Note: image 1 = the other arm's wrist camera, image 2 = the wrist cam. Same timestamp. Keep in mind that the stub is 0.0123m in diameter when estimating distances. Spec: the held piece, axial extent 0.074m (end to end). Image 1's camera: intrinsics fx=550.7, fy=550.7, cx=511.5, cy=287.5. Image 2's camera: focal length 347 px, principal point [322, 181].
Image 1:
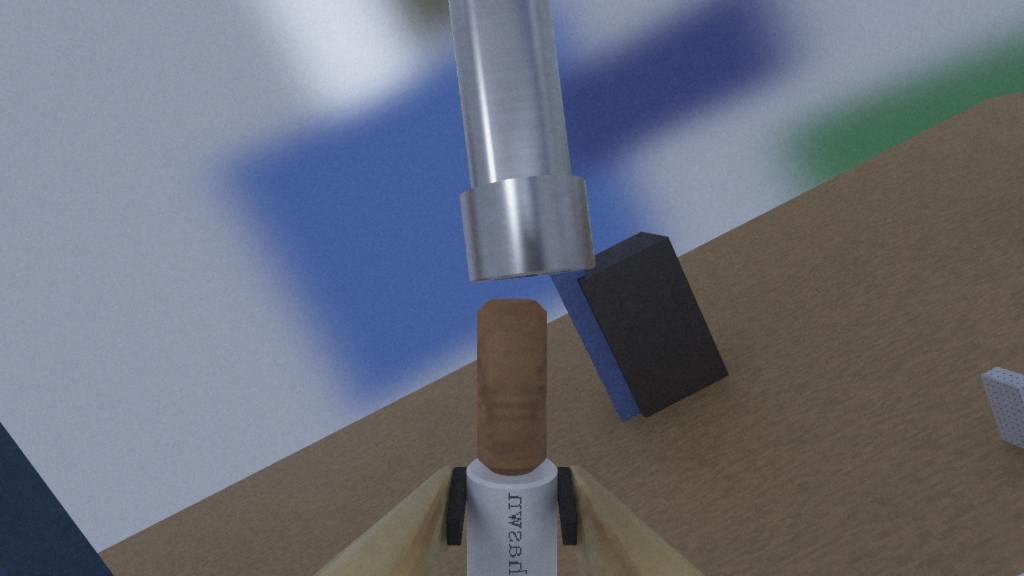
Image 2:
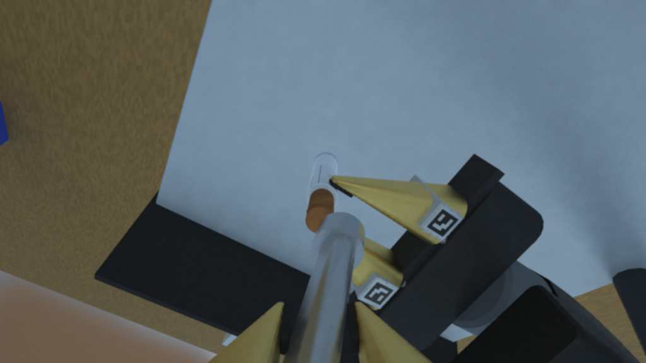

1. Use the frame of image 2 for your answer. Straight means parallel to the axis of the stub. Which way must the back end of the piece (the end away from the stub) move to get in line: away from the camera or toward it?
Toward it

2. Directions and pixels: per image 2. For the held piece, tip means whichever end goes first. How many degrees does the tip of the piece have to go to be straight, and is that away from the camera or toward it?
3°, away from the camera

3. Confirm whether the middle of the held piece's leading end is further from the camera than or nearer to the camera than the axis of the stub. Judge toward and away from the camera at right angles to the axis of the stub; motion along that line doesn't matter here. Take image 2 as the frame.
Further

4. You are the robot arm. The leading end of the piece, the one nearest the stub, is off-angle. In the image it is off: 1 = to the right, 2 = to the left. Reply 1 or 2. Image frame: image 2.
1

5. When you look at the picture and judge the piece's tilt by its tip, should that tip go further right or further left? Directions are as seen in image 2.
The tip should go further left.
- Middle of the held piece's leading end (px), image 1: [532, 275]
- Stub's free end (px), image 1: [512, 300]
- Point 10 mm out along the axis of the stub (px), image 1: [512, 243]
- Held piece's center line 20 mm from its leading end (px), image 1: [517, 149]
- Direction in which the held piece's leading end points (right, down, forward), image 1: [0.12, 0.99, -0.01]
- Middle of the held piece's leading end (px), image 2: [341, 233]
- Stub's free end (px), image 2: [319, 222]
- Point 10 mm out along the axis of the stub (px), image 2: [318, 232]
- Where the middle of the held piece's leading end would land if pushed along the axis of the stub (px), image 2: [341, 228]
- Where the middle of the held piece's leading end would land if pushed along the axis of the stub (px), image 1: [532, 305]

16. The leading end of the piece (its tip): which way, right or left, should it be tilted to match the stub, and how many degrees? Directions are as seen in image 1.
Left, 7°

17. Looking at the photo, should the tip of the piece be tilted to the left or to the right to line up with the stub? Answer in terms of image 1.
To the left.
